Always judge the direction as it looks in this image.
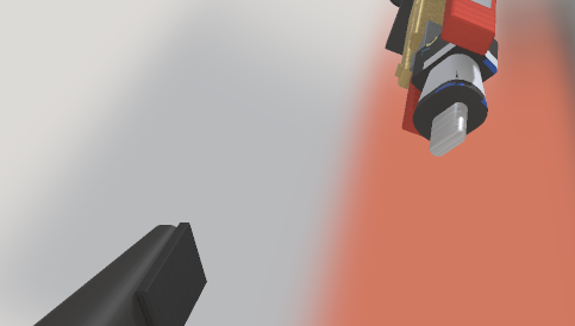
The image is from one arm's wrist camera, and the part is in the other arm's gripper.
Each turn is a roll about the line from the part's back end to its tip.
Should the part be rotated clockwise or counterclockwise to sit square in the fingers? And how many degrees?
counterclockwise, 26°

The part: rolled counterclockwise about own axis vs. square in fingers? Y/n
no
